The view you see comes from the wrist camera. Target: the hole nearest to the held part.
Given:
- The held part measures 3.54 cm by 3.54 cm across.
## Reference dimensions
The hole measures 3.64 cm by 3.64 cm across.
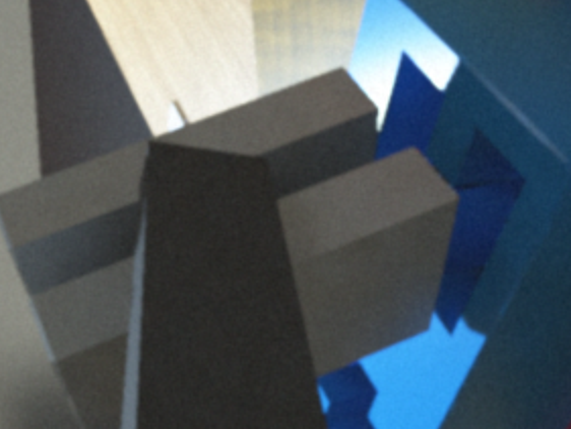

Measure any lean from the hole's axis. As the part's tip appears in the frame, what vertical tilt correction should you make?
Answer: Tip tilted down
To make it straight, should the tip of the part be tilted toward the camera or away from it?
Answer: The tip should be tilted 7° away from the camera.
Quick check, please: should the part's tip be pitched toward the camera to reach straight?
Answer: No
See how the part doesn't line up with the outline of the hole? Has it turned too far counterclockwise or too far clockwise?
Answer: clockwise
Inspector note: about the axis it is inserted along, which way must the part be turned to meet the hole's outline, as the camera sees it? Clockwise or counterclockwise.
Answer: counterclockwise
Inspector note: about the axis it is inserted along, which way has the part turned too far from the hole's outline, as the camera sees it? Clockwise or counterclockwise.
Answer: clockwise
